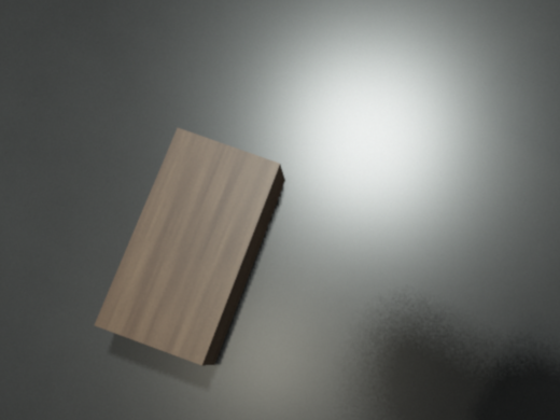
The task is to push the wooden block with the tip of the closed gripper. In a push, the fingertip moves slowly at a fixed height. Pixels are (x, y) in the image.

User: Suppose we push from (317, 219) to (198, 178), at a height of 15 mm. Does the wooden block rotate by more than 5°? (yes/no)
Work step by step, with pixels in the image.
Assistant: In the image, it goes mostly left.
The center of mass is at (196, 247).
The push's line passes above the center of mass.
Pushing left, above the center of mass, turns it counterclockwise.
Answer: yes
